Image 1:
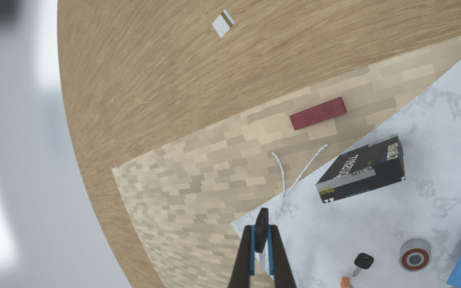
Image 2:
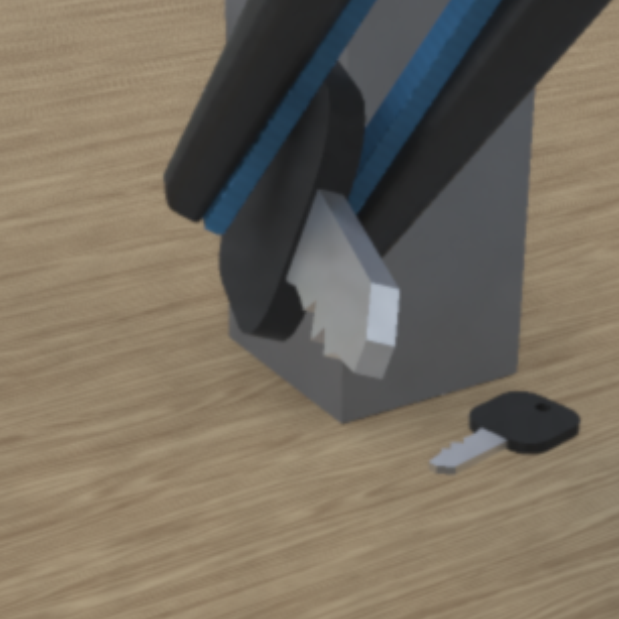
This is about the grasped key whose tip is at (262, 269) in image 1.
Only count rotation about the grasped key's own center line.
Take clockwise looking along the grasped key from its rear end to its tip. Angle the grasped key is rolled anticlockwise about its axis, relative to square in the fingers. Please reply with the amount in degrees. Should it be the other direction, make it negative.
-13

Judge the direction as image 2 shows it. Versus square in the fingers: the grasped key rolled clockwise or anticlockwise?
Anticlockwise

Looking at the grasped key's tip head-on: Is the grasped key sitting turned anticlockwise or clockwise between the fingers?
Anticlockwise

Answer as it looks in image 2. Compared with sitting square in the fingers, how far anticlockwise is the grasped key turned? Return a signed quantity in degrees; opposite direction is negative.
13
